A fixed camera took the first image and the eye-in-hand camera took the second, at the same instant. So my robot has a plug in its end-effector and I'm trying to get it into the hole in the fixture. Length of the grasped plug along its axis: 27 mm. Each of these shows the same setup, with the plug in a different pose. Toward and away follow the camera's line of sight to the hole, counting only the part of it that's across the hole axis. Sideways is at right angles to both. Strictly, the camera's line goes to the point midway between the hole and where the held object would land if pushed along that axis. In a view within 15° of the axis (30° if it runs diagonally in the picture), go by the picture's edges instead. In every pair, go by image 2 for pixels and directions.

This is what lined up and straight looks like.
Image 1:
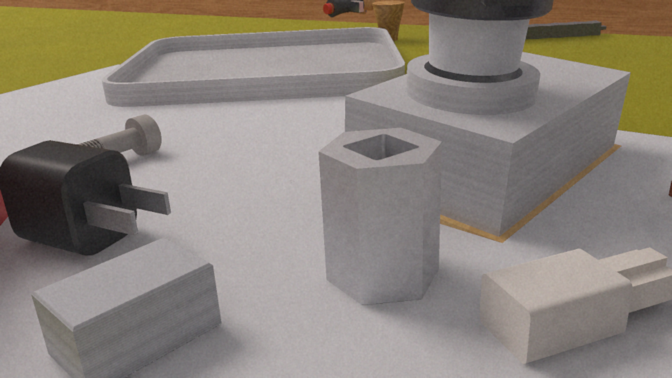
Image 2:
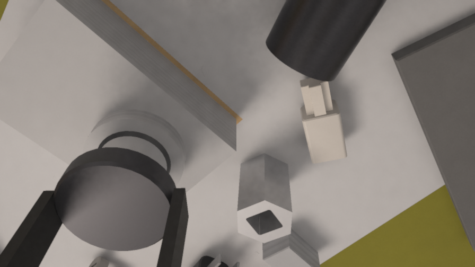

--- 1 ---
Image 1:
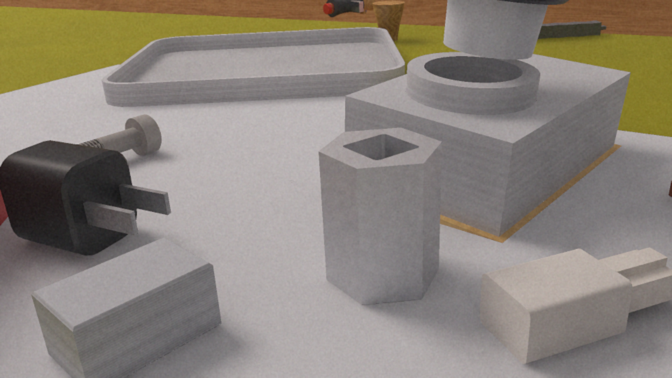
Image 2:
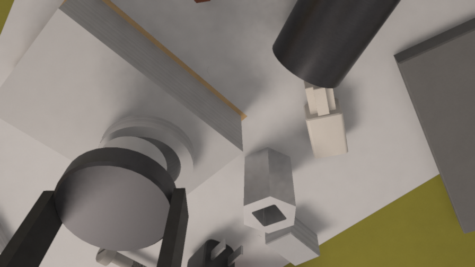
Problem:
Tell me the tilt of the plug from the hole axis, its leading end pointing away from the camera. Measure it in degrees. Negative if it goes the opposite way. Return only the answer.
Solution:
5

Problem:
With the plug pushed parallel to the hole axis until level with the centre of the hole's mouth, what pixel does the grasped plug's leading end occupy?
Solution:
(135, 156)

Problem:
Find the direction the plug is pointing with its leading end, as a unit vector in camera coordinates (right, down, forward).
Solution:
[0.00, -0.52, 0.85]

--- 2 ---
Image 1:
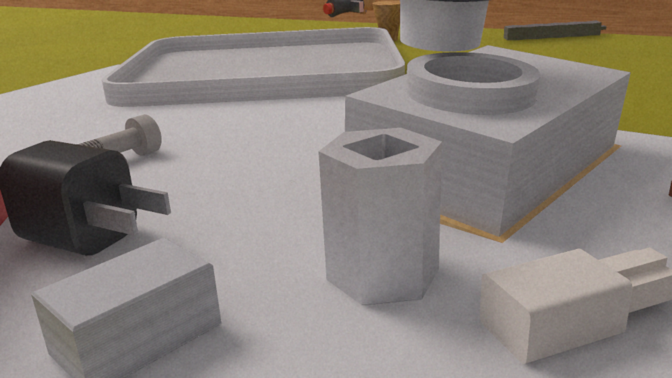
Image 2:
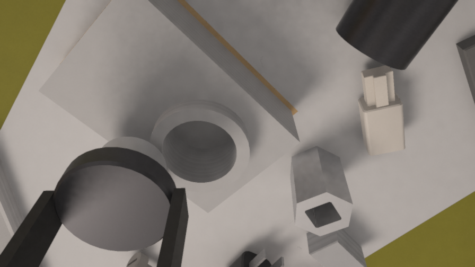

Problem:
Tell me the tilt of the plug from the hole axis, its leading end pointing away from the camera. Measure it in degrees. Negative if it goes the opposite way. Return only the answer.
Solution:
0

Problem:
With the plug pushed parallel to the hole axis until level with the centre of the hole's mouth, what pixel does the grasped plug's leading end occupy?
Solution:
(133, 162)

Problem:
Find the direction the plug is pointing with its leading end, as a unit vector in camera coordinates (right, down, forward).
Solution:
[-0.01, -0.51, 0.86]
